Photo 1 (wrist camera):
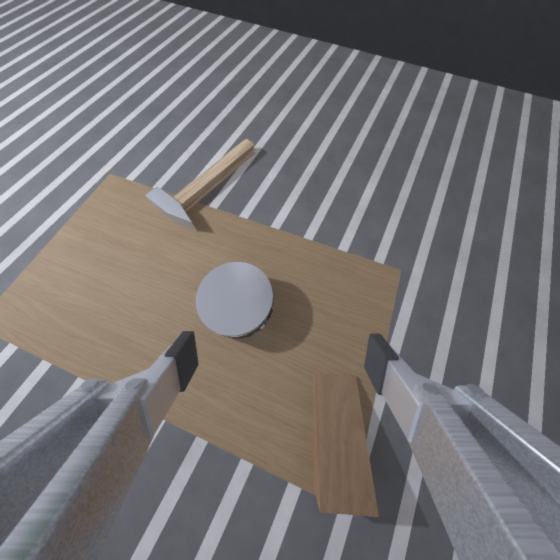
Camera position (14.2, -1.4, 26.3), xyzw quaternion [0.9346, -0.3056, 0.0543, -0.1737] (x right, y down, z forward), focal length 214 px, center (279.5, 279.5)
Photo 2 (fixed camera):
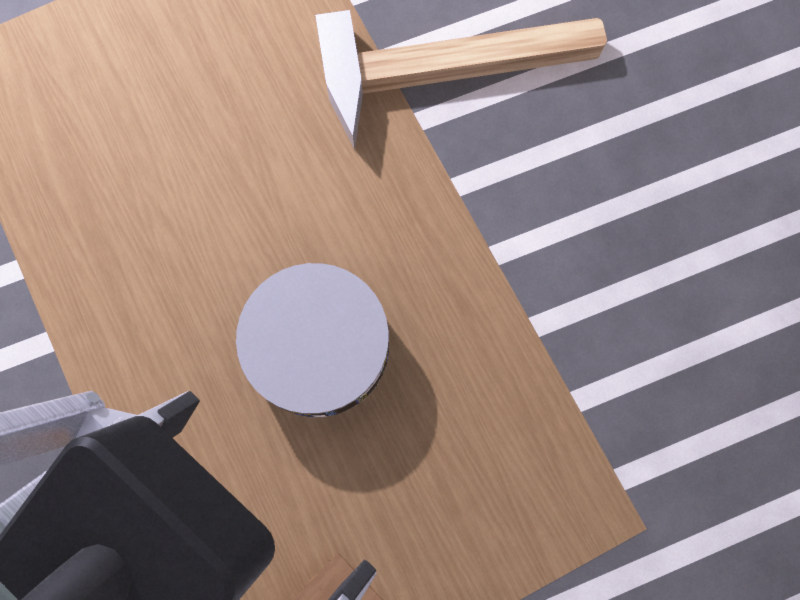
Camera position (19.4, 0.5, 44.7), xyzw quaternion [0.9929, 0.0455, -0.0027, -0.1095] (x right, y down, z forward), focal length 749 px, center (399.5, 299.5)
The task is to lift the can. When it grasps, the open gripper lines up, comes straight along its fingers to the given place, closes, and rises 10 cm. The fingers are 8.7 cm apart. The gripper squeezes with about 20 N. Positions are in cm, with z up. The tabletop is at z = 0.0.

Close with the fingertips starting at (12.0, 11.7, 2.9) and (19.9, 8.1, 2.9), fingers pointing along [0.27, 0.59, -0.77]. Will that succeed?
No.
